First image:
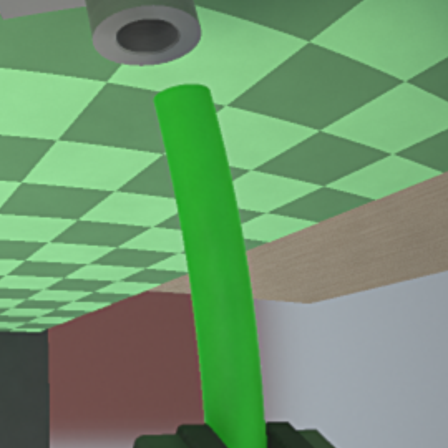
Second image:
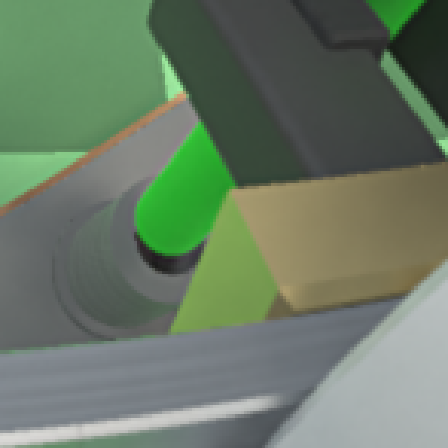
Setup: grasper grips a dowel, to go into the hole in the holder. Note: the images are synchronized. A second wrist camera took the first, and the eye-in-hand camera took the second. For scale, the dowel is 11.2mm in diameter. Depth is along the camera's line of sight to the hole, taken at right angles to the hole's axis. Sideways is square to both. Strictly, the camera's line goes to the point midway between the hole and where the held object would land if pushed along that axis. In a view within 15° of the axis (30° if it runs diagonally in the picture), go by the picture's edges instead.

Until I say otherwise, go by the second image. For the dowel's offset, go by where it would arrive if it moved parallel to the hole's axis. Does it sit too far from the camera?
No.
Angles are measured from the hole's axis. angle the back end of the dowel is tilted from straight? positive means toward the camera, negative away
+5°
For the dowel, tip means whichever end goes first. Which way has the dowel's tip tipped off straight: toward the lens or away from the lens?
Away from the lens, by 5°.
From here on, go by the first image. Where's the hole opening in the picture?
(147, 37)
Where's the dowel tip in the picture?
(181, 95)
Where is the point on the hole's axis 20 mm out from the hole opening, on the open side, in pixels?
(164, 130)
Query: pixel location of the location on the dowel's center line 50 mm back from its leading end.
(230, 367)
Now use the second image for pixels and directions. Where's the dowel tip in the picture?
(171, 218)
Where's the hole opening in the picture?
(172, 237)
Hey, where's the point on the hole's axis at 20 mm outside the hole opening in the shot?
(226, 201)
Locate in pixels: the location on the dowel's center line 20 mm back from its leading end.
(213, 171)
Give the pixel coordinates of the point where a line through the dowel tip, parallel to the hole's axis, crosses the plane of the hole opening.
(141, 238)
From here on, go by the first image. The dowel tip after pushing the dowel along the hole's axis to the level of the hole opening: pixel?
(170, 43)
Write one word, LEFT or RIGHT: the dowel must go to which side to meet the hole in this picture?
LEFT
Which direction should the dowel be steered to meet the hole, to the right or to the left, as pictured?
It should be steered to the left.
